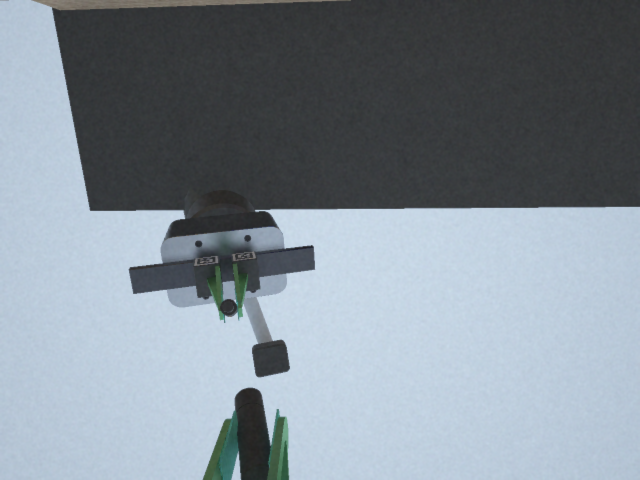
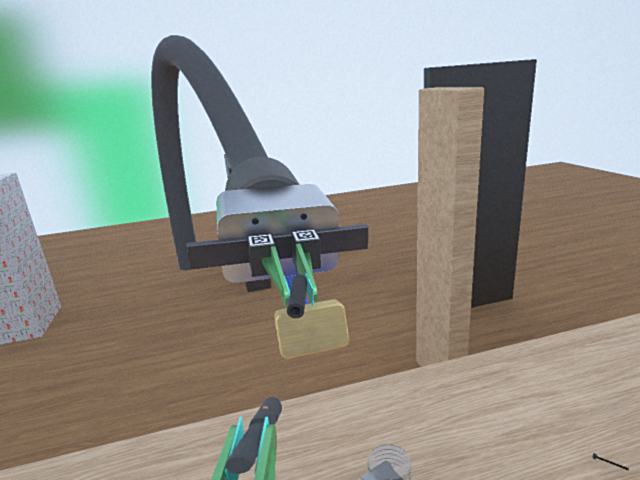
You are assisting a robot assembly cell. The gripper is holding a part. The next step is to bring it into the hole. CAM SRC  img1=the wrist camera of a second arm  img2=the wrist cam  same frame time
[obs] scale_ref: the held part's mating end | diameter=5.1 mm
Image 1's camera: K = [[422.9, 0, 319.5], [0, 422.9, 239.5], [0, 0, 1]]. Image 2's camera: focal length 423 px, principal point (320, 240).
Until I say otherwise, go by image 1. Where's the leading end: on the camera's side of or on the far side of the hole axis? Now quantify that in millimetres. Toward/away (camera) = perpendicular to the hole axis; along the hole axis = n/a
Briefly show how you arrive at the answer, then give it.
Leading end at (228, 306), hole at (248, 399)
Gap along the axis ≈ 59.5 mm
Pushed straight in, it lands at (235, 390)
Its miss has a component of 10.3 px towards the camera
Scale that way ≈ 2.42 px/mm
Offset = 10.3 / 2.42 = 4.3 mm
Answer: 4.3 mm to the camera's side

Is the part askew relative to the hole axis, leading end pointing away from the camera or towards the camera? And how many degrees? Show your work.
Leading end at (228, 306)
50 mm back along its center line: (230, 311)
If it were straight, that would be at (224, 264)
The difference has a component of 41.1 px away from the camera
At about 1.58 px/mm, that's 41.1 / 1.58 = 26.0 mm
Its rear end leans asin(26.0 / 50) = 31° that way, so its leading end points towards the camera
Answer: 31° towards

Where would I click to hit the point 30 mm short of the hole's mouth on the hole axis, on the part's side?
(241, 349)

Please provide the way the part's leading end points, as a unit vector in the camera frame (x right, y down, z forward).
[0.18, -0.20, -0.96]

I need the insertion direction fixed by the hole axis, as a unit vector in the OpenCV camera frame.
[0.24, 0.33, -0.91]

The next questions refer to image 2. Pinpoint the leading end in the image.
(274, 403)

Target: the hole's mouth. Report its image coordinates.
(295, 311)

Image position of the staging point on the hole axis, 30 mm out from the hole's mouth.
(290, 347)

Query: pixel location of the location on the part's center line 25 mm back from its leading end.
(263, 422)

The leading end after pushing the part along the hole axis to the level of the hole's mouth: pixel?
(288, 318)

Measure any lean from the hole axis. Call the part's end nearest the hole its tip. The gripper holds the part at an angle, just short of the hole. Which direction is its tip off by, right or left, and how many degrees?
Right, 6 degrees

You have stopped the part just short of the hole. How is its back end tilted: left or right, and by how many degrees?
Left, 6°
